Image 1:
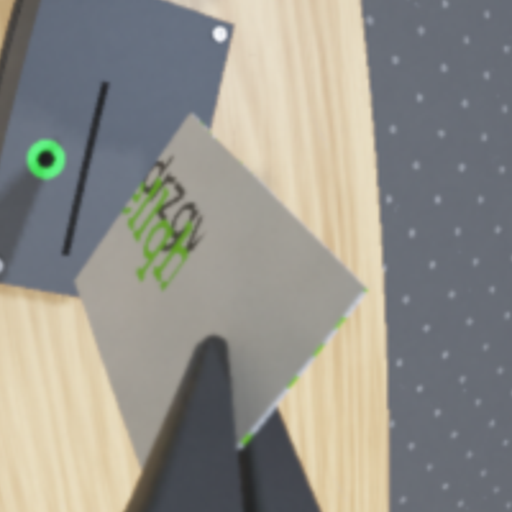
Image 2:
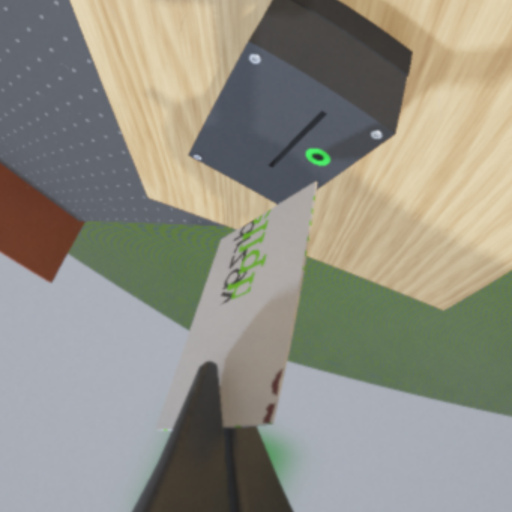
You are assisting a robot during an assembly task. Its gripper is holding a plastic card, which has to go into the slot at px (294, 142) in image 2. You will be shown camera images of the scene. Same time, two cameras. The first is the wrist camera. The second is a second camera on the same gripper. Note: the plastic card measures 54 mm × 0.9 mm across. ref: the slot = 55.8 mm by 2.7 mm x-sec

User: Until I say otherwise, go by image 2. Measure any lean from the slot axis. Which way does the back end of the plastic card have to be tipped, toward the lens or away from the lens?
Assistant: Away from the lens

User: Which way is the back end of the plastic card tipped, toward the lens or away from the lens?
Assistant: Toward the lens

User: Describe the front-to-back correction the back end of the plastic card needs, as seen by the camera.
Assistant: Leaning away from the camera

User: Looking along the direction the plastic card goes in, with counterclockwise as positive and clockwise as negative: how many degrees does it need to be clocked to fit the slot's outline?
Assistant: 15.3°

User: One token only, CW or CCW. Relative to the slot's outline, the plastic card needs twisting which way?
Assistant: CCW

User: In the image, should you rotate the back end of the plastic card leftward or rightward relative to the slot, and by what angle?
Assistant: Leftward, 5.8°

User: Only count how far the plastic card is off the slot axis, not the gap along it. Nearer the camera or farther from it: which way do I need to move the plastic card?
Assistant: Farther from it.

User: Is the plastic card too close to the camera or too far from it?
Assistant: Too close
